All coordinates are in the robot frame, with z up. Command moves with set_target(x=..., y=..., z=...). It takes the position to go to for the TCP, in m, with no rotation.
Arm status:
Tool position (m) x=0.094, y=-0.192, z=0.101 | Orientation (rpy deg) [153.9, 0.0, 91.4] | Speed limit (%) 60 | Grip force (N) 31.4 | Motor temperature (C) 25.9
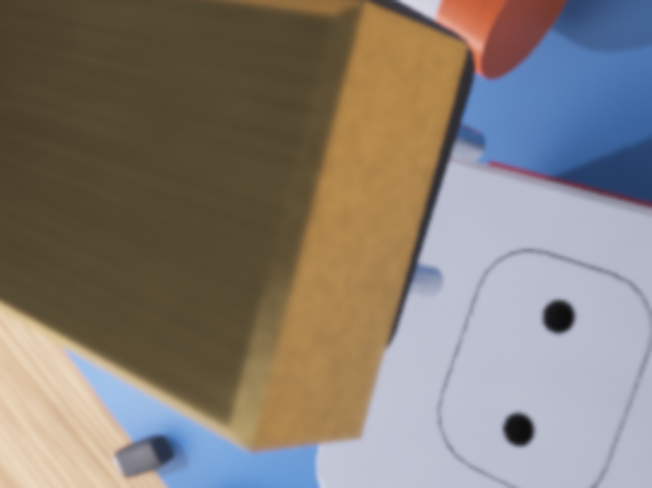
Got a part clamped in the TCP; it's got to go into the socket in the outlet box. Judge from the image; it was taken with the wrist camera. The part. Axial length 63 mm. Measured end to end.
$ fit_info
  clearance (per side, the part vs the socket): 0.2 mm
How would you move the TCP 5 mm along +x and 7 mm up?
set_target(x=0.099, y=-0.192, z=0.108)
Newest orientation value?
[153.9, 0.0, 91.4]
